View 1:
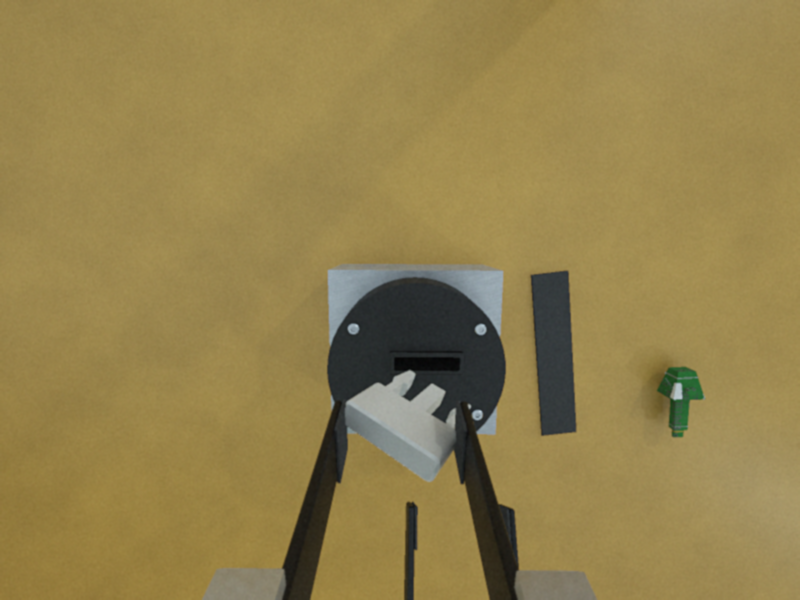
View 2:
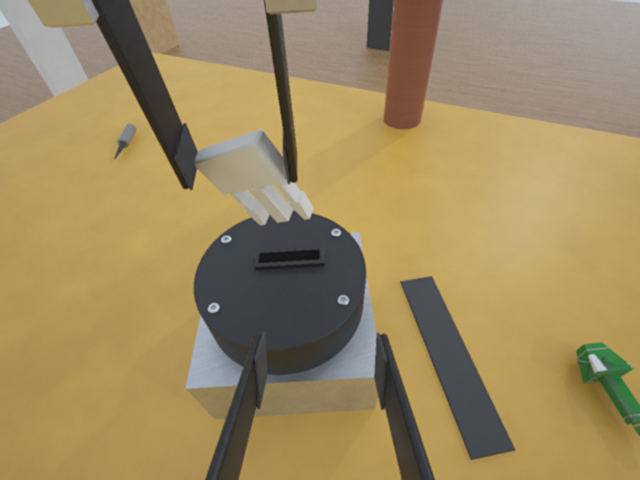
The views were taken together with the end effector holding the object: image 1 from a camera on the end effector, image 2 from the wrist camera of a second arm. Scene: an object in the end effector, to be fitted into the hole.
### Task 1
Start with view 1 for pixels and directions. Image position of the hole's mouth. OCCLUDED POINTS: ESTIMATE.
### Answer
[427, 364]
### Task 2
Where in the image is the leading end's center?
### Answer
[436, 394]
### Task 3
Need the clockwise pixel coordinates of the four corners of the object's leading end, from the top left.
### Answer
[409, 370], [470, 405], [464, 419], [404, 383]
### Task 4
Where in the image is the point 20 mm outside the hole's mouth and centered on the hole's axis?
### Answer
[429, 377]
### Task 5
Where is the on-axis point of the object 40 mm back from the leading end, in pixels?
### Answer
[396, 430]
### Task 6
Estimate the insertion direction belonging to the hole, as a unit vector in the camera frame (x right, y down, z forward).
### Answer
[0.00, -0.16, 0.99]
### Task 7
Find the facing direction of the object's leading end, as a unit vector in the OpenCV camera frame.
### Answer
[0.45, -0.12, 0.88]
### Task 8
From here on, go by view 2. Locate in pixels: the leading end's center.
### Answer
[285, 216]
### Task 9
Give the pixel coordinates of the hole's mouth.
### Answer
[289, 256]
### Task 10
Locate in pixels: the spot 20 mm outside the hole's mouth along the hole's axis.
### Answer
[285, 233]
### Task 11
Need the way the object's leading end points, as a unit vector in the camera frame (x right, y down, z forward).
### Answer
[0.48, 0.58, 0.65]
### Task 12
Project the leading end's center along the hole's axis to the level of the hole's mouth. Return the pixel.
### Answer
[292, 259]
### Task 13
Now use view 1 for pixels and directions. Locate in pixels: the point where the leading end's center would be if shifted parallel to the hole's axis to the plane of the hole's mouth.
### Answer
[430, 368]
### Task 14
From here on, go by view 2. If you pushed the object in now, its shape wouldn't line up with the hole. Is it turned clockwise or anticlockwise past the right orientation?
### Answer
It's turned clockwise past it.
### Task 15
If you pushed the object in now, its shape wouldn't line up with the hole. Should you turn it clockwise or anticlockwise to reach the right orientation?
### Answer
Turn it anticlockwise.
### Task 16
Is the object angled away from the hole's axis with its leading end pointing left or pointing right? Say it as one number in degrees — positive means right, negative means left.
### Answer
26
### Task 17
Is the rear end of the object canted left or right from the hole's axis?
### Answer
left
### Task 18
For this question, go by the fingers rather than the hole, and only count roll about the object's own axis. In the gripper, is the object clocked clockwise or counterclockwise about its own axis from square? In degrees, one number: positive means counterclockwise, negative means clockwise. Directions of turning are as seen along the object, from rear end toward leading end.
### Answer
-21
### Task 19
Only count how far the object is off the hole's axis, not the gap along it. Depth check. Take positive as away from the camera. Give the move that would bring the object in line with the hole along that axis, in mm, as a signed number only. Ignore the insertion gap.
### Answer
+3
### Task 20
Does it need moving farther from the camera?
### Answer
Yes.
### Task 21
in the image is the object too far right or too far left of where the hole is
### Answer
too far right
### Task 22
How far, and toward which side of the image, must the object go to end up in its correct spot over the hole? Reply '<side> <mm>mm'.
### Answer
left 2mm
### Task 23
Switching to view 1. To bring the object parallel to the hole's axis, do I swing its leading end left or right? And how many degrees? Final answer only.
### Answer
left, 26°
